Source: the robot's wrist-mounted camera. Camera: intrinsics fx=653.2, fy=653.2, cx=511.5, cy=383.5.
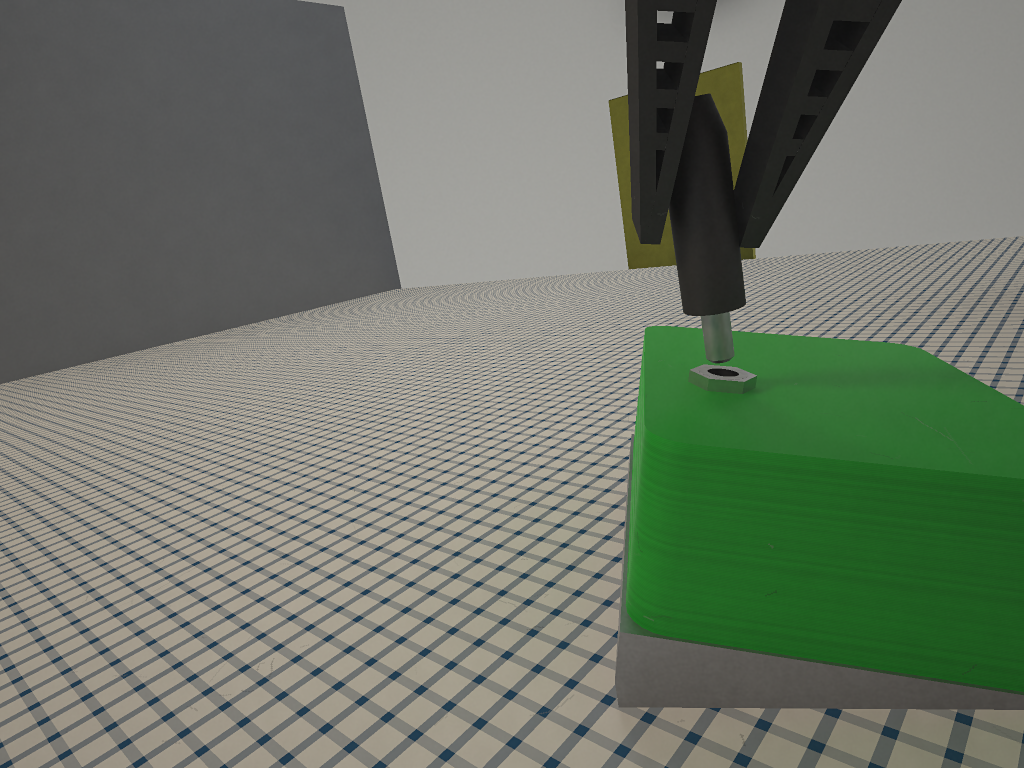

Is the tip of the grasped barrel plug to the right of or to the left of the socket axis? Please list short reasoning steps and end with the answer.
Leading end at [720, 360], socket at [723, 372]
Gap along the axis ≈ 2.5 mm
Pushed straight in, it lands at [719, 372]
Its miss has a component of 4.0 px to the left
Scale that way ≈ 5.19 px/mm
Offset = 4.0 / 5.19 = 0.8 mm
Answer: Left
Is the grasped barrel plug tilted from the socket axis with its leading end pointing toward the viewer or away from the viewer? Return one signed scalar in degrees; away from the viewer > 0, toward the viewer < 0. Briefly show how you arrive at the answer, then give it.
If it were straight, the grasped barrel plug would be seen about 77° from end-on
It's seen about 72° from end-on
Its rear end leans 77 - 72 = 5° toward the viewer, so its leading end points away from the viewer
Answer: 5
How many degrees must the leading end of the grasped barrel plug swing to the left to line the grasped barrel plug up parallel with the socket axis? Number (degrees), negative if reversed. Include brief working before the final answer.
Leading end at [720, 360]
30 mm back along its center line: [701, 209]
If it were straight, that would be at [741, 205]
The difference has a component of 38.5 px to the left
At about 5.54 px/mm, that's 38.5 / 5.54 = 6.9 mm
Its rear end leans asin(6.9 / 30) = 13° that way, so its leading end points to the right
Answer: 13
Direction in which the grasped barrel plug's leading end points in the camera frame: [0.21, 0.93, 0.29]
